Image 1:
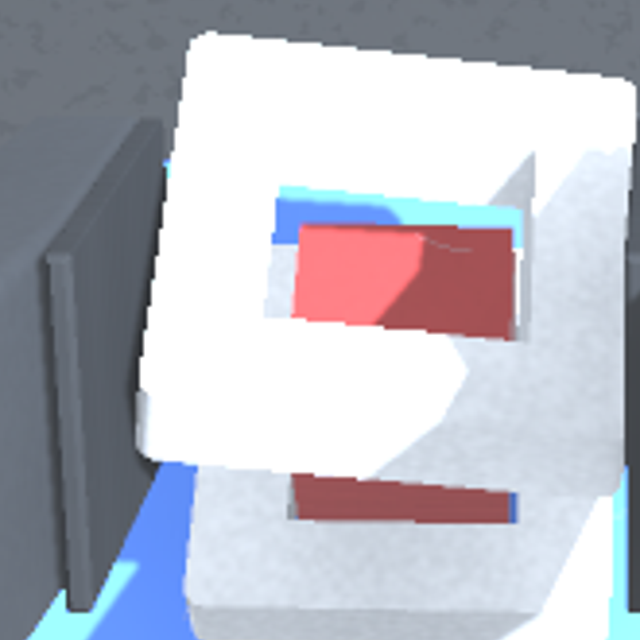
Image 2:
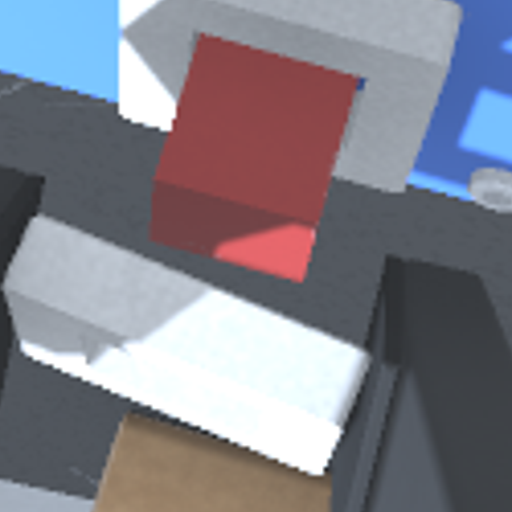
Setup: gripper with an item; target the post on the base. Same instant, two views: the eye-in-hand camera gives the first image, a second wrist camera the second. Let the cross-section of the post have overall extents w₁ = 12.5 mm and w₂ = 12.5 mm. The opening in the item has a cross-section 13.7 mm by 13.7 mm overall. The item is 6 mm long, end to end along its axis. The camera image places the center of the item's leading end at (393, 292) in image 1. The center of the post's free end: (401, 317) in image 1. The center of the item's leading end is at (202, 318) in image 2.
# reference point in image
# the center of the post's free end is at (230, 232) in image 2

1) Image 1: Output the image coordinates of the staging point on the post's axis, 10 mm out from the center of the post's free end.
(395, 223)
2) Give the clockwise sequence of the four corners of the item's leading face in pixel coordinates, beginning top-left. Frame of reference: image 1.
(187, 98), (621, 145), (619, 504), (132, 461)
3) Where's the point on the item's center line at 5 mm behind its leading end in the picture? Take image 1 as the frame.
(403, 233)
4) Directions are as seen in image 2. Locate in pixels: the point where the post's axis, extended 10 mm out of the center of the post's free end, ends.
(194, 353)
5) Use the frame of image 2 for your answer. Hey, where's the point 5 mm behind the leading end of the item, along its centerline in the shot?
(174, 380)
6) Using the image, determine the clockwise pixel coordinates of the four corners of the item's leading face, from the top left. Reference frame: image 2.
(32, 209), (374, 351), (346, 411), (55, 290)
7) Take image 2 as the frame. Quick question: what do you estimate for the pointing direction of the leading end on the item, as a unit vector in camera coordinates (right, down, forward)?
[0.37, -0.88, 0.30]
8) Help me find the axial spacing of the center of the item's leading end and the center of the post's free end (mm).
8.4
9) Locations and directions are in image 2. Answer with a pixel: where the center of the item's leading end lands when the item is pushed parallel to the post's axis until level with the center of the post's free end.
(232, 215)
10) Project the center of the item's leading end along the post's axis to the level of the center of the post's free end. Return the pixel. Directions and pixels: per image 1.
(399, 369)
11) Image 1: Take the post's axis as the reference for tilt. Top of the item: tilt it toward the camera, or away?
Toward
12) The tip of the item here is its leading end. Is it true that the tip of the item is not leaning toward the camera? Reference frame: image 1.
No
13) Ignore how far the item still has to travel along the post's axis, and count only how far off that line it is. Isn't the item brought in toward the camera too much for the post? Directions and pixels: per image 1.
Yes
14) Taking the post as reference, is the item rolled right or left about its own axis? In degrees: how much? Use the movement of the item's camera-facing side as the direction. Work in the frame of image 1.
0 degrees
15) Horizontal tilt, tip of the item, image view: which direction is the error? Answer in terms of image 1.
Left
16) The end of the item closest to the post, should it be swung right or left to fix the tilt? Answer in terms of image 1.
It should be swung right.
